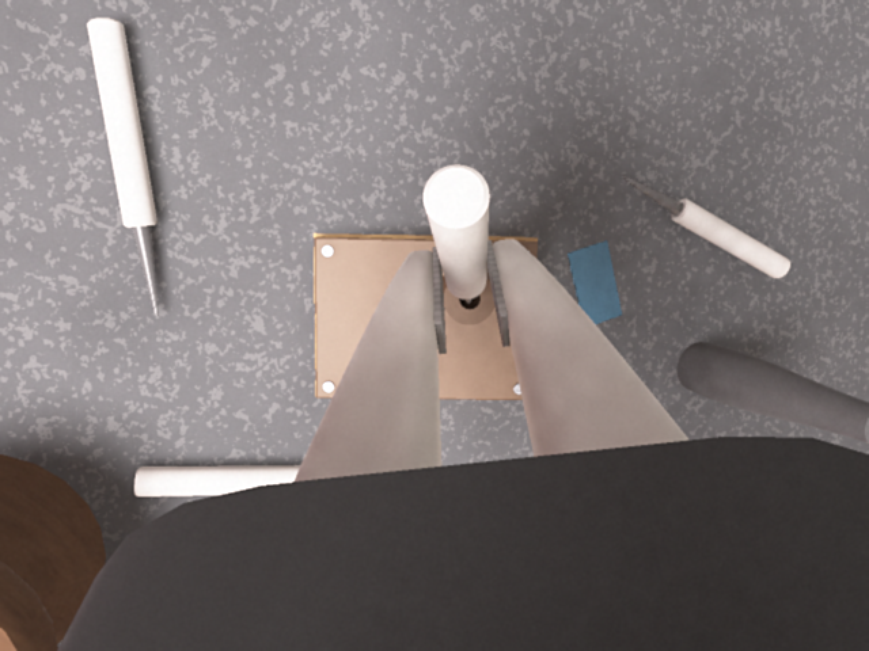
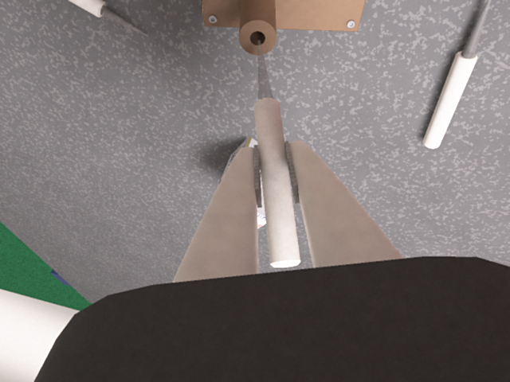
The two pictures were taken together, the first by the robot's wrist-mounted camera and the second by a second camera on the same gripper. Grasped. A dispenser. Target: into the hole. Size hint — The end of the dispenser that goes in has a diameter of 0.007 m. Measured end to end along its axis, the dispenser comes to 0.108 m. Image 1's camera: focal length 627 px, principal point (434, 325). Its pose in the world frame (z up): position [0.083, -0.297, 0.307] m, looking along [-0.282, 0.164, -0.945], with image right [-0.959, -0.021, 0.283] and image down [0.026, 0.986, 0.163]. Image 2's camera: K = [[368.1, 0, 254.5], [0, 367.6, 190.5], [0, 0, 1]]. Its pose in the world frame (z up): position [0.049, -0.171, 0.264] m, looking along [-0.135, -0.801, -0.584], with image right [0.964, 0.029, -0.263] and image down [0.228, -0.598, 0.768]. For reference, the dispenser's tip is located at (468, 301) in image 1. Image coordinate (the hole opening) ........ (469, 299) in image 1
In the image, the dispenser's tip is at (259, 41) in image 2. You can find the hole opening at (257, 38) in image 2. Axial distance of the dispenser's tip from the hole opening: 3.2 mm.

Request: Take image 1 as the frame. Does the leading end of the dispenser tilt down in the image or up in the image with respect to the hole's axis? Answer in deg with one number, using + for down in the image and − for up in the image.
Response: 17

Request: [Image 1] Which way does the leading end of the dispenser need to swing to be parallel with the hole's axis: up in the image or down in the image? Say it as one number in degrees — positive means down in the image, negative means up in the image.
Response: -17

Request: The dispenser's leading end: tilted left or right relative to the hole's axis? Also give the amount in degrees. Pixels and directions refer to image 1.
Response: 6° right
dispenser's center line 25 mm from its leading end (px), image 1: (467, 286)
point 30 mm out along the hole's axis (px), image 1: (478, 311)
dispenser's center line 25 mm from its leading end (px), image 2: (264, 85)
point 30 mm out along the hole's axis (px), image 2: (256, 76)
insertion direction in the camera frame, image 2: [0.01, -0.80, 0.60]
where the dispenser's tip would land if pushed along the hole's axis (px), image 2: (259, 37)
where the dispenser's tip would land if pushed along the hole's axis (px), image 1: (467, 300)

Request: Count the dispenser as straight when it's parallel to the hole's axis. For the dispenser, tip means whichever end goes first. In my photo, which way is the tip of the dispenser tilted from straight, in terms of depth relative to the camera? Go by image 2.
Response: Toward the camera
